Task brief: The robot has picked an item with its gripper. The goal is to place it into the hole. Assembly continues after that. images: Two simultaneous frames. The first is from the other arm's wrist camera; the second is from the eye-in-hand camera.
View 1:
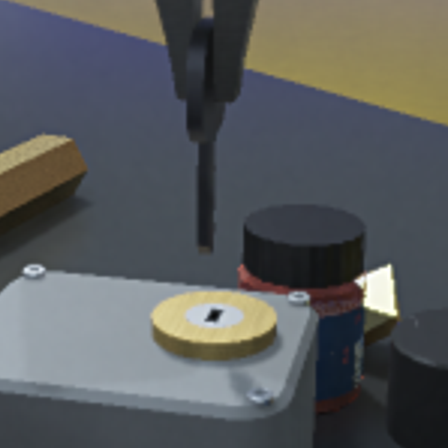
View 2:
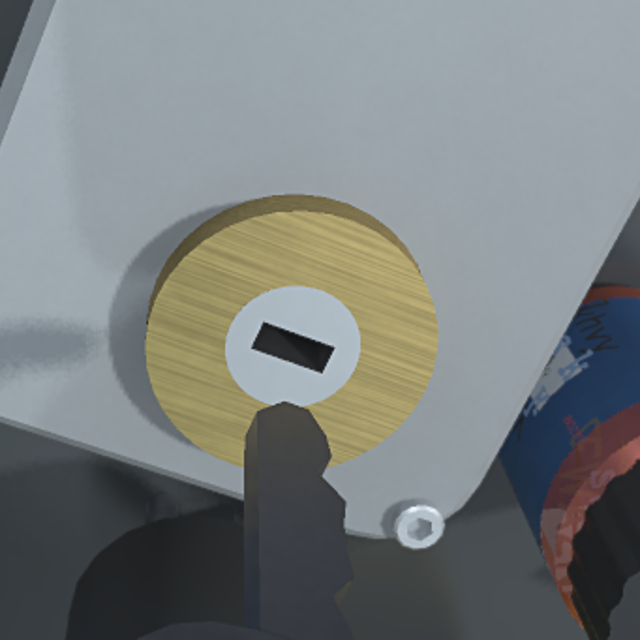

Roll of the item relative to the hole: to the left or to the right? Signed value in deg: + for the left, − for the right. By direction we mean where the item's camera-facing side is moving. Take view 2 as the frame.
1
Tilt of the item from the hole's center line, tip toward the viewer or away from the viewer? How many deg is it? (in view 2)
away, 1°
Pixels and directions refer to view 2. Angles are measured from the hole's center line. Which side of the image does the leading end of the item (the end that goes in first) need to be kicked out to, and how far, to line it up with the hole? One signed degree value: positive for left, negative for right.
3°
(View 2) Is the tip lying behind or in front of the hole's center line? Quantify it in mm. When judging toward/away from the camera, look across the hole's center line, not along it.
in front, 2.7 mm
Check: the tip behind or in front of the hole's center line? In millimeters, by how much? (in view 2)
in front, 2.7 mm
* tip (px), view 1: (206, 252)
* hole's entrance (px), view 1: (214, 315)
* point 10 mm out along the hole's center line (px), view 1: (215, 274)
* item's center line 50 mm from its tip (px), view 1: (208, 30)
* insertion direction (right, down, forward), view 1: [-0.02, 0.97, 0.26]
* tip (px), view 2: (290, 418)
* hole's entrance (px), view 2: (293, 347)
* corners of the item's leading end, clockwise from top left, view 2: (284, 400), (308, 409), (296, 435), (272, 426)
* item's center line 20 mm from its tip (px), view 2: (302, 588)
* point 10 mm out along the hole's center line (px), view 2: (303, 404)
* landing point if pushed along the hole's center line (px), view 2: (276, 325)
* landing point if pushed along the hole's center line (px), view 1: (204, 319)
